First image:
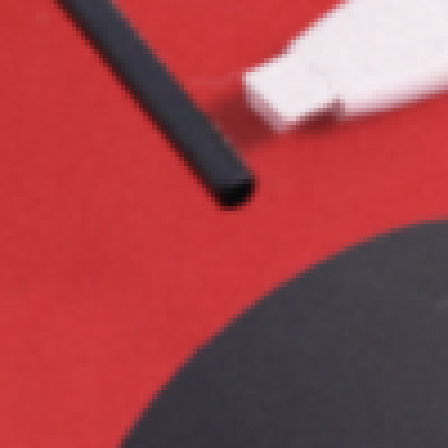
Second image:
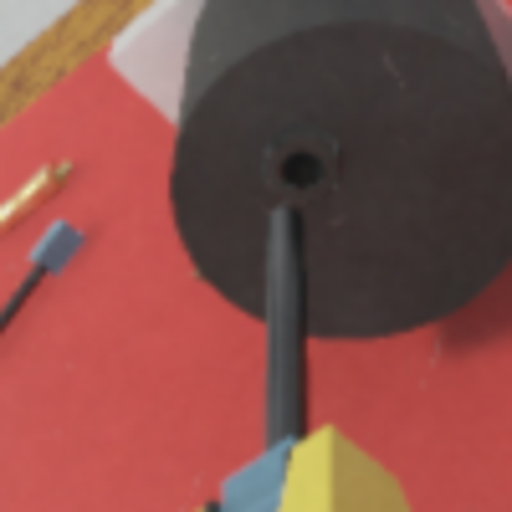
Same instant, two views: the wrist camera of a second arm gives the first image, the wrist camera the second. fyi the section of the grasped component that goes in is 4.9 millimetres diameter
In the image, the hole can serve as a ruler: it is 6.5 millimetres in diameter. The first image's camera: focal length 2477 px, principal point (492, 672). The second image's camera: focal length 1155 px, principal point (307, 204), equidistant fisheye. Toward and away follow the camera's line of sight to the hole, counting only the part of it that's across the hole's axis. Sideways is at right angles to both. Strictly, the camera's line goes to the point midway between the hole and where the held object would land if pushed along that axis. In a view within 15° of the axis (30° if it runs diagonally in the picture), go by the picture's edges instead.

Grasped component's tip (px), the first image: (240, 194)
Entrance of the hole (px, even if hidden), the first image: (339, 344)
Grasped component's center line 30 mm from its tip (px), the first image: (86, 5)
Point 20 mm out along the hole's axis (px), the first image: (230, 211)
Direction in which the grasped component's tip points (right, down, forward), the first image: [0.57, 0.73, -0.39]
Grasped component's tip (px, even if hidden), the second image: (286, 219)
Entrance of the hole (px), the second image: (302, 171)
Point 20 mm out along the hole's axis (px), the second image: (306, 245)
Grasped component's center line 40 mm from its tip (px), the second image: (287, 416)
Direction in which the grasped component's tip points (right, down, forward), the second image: [-0.02, -0.51, 0.86]
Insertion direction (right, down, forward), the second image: [-0.03, -0.52, 0.85]
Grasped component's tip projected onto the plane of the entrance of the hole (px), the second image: (284, 154)
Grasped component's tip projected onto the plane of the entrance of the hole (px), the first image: (341, 317)

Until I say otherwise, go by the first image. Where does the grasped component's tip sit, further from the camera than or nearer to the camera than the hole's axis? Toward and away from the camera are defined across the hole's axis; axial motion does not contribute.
Nearer

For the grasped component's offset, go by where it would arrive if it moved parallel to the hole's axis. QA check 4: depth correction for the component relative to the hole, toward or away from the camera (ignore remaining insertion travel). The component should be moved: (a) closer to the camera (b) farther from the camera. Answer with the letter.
b

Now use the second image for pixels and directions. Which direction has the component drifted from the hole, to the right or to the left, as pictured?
It has drifted to the left.

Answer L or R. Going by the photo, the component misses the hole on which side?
L
